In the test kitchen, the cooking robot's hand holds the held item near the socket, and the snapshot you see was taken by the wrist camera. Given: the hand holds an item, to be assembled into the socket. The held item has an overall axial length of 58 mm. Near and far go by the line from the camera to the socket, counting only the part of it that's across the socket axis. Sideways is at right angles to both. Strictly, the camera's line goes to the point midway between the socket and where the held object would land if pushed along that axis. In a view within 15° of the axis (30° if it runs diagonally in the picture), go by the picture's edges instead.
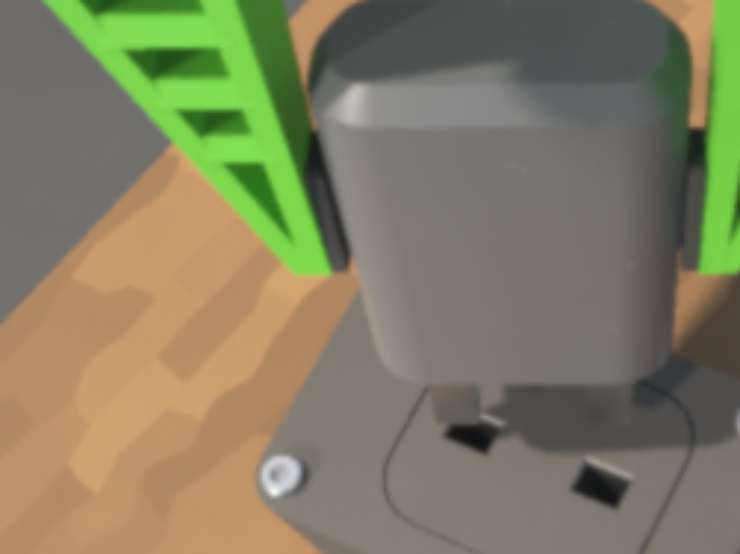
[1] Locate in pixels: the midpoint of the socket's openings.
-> (536, 456)

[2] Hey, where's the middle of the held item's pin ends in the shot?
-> (534, 415)

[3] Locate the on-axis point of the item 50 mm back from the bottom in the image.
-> (504, 107)

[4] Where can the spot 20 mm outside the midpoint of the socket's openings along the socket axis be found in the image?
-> (506, 393)

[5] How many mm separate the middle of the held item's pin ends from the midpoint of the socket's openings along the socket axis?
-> 3.7 mm

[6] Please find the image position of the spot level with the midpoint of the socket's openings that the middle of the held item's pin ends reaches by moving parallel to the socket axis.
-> (539, 426)

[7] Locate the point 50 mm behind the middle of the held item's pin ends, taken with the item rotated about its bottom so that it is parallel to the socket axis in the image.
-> (437, 195)

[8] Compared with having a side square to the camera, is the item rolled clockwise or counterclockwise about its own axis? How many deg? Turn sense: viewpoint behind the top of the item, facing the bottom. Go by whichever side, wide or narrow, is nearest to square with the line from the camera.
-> Clockwise, 6 degrees

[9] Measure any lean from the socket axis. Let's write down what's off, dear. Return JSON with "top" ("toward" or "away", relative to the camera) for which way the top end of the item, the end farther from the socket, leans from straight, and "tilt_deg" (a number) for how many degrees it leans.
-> {"top": "away", "tilt_deg": 9}

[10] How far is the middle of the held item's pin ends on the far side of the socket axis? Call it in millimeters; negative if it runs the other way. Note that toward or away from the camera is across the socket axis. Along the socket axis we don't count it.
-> 4.3

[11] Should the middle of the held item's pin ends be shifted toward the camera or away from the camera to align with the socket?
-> Toward

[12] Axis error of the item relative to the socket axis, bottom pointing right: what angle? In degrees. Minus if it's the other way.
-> -12

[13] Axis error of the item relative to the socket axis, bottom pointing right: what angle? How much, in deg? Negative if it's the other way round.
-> -12

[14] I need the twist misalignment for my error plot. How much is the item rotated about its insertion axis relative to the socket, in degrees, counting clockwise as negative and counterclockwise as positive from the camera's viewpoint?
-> 28°

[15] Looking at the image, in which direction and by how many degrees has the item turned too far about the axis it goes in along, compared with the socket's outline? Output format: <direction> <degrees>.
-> counterclockwise 28
